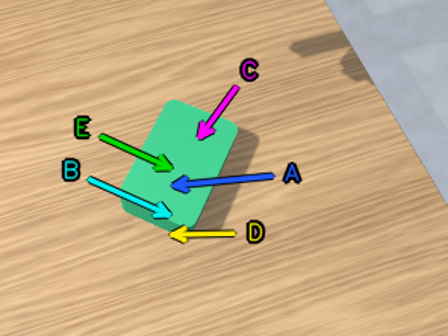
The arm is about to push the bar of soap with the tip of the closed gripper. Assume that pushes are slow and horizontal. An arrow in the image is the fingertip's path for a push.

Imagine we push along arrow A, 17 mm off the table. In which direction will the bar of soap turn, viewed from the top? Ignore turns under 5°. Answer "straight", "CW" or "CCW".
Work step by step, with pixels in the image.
The push goes from (271, 176) to (174, 185).
In the image, it goes mostly left.
The center of mass is at (179, 167).
The push's line passes below the center of mass.
Pushing left, below the center of mass, turns it clockwise.
Answer: CW
